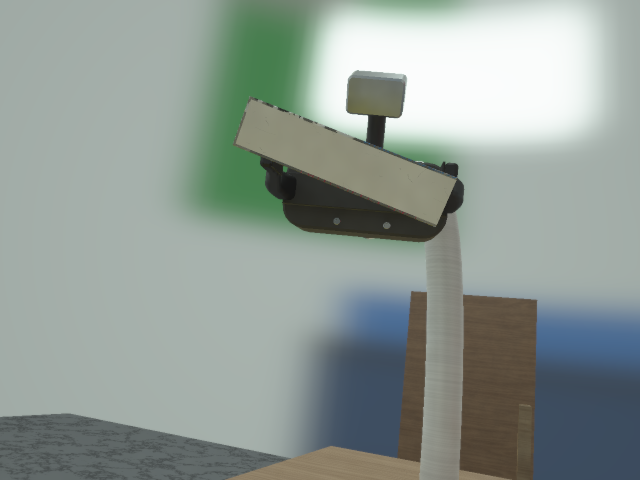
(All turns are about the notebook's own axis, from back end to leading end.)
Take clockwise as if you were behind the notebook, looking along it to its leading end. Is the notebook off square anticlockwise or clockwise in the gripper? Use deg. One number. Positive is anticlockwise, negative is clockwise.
+17
